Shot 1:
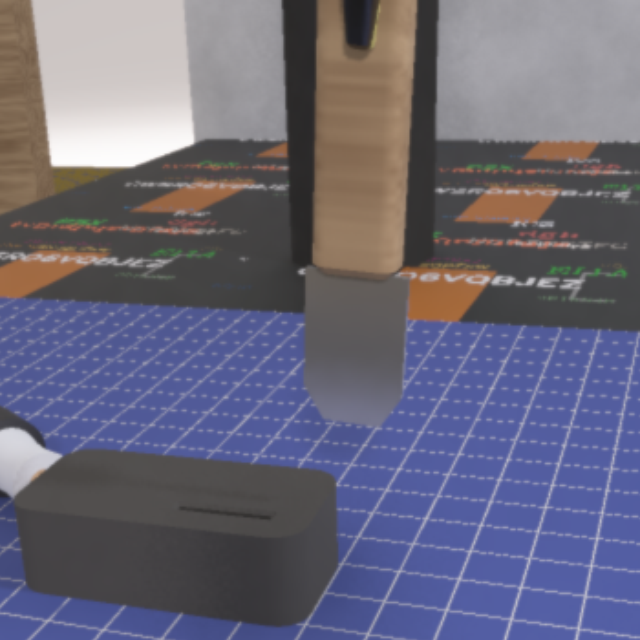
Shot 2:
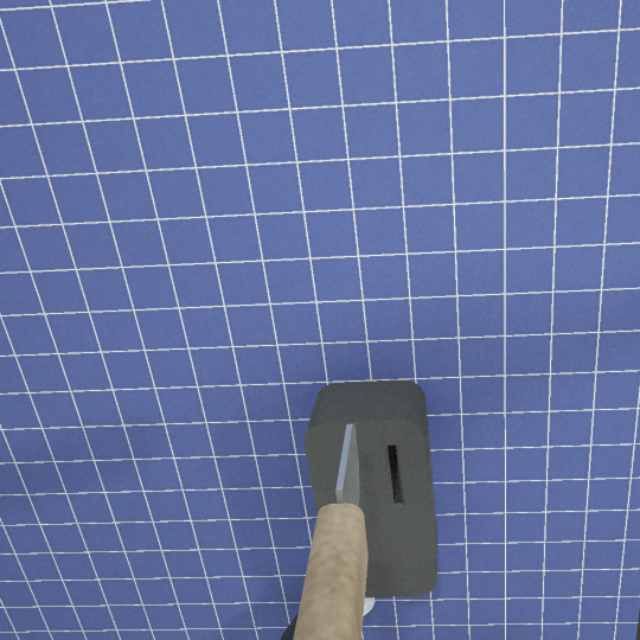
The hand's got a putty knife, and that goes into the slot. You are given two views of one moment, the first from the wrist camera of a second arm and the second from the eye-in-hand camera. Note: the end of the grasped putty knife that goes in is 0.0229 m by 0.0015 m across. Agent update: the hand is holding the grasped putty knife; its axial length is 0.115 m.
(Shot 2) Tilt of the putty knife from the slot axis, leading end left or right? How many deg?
left, 1.4°
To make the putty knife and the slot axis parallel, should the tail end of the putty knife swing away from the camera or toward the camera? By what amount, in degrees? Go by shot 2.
away, 4.0°
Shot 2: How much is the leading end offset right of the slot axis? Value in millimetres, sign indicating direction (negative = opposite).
-12.9
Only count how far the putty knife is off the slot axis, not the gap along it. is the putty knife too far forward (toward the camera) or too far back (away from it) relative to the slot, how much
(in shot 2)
too far forward, 28.6 mm
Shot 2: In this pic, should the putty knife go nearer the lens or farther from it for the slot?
Farther
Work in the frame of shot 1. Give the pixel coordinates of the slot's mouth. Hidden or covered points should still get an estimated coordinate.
[223, 510]
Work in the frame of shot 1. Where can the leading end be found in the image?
[351, 422]
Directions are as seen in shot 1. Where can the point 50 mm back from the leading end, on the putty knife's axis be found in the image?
[359, 206]
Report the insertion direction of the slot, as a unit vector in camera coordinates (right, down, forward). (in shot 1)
[0.05, 0.91, 0.40]
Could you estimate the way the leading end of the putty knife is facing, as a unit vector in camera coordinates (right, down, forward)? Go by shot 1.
[0.01, 0.89, 0.45]
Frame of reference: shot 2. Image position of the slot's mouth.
[394, 476]
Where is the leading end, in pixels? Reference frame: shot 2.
[355, 444]
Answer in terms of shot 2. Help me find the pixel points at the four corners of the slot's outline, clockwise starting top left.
[387, 447], [395, 446], [402, 505], [394, 505]
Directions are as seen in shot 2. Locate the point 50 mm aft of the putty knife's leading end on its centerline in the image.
[337, 577]
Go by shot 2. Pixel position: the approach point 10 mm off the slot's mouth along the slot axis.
[393, 497]
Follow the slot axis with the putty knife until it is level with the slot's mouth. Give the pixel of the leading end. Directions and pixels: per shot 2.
[363, 399]
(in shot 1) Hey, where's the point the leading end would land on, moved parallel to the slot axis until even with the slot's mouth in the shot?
[353, 511]
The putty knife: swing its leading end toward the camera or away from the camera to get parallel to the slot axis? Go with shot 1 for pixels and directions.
toward
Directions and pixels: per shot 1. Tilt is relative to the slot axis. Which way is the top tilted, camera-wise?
Toward the camera.
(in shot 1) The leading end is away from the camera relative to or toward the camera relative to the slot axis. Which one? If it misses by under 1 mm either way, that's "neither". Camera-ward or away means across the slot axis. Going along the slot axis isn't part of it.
toward
